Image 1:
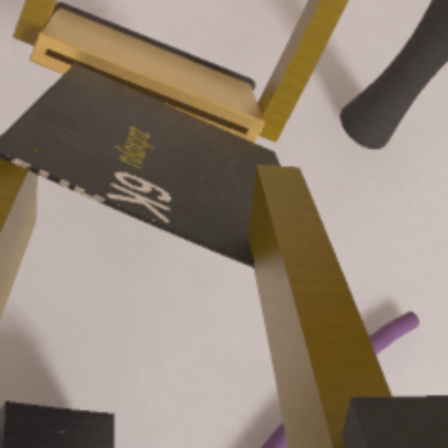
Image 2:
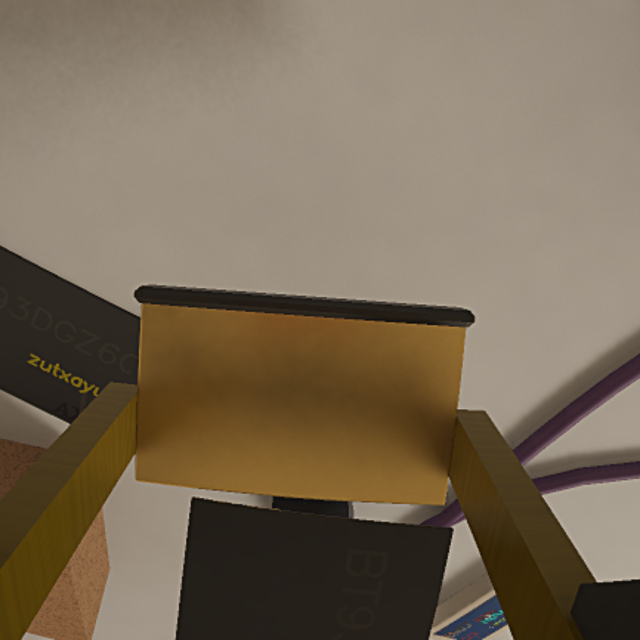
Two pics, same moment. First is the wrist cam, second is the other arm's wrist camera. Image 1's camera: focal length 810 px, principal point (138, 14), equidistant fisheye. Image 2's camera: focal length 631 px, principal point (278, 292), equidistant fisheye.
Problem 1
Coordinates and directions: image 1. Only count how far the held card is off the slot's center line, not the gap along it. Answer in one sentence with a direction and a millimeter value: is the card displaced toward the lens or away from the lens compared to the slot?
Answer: It is displaced 2.7 mm away from the lens.
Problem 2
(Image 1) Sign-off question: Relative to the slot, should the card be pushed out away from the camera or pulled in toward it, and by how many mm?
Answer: In toward the camera, 2.7 mm
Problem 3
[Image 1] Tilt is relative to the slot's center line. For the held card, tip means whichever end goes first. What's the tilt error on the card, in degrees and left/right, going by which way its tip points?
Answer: 2° right
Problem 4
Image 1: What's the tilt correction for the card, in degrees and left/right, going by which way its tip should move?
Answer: 2° left
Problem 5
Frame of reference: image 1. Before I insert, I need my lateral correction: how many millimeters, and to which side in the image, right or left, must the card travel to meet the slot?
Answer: 6.9 mm, left
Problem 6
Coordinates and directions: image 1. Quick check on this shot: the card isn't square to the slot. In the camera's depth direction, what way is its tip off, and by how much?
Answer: Away from the camera, 6°
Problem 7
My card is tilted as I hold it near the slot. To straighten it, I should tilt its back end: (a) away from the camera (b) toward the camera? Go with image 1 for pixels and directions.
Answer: a
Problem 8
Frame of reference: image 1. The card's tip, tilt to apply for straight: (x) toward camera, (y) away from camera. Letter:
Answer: x
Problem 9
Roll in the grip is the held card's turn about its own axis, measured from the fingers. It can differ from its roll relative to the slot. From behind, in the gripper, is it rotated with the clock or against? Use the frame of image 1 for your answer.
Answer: with
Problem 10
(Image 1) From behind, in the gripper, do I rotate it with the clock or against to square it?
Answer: against
